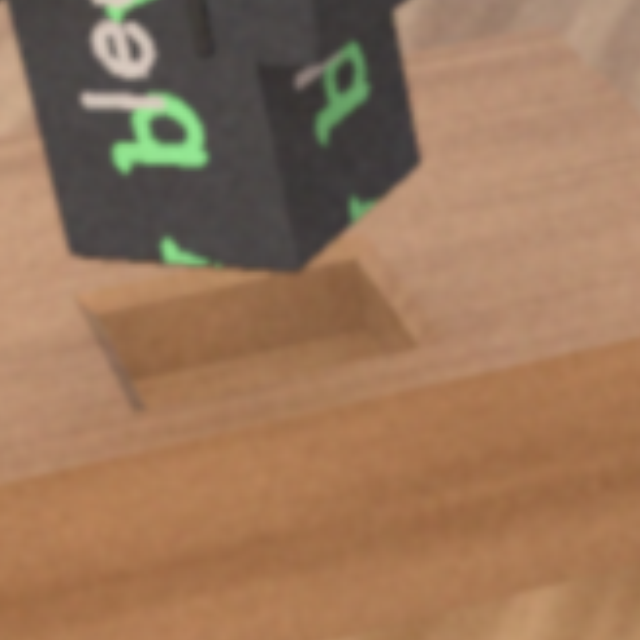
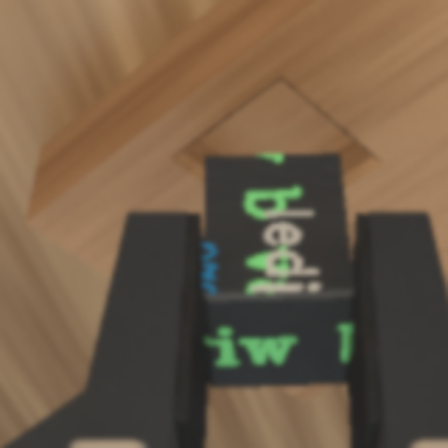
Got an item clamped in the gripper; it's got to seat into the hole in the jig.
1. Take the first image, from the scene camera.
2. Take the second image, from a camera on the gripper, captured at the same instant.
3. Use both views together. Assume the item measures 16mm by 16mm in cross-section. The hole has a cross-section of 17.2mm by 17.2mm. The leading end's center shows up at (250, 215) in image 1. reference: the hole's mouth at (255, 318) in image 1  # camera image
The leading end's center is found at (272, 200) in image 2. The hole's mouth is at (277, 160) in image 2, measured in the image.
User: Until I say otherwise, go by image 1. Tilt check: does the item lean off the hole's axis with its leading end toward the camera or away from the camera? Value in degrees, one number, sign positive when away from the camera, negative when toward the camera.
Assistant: 0

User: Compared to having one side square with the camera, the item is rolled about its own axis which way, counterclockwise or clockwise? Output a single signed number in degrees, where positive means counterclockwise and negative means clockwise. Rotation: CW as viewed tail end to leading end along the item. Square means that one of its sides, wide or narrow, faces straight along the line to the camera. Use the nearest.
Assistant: -34

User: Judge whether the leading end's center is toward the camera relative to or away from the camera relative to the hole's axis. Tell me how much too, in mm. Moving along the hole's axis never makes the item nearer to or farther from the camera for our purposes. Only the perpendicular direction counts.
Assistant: 0 mm

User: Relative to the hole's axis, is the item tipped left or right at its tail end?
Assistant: Left

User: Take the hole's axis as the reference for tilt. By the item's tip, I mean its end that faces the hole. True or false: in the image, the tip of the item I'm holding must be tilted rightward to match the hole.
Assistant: False

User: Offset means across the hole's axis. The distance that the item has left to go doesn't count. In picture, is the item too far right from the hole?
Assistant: Yes

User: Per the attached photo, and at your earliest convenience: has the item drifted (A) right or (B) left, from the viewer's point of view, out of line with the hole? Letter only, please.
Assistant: A

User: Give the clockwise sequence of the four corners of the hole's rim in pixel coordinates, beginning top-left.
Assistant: (93, 298), (353, 242), (424, 339), (148, 401)

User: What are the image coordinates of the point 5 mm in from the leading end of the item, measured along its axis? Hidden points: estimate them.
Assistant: (233, 140)

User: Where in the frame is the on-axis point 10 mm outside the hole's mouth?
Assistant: (228, 169)

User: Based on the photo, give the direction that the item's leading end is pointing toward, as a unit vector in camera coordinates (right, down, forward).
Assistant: [0.10, 0.84, 0.53]

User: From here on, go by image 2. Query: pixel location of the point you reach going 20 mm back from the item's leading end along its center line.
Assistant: (278, 323)

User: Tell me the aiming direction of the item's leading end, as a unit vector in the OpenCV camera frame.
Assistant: [-0.05, -0.73, 0.69]

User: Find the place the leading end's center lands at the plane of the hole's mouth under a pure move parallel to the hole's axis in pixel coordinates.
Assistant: (272, 163)

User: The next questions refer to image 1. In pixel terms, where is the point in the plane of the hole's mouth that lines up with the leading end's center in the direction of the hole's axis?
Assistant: (267, 315)
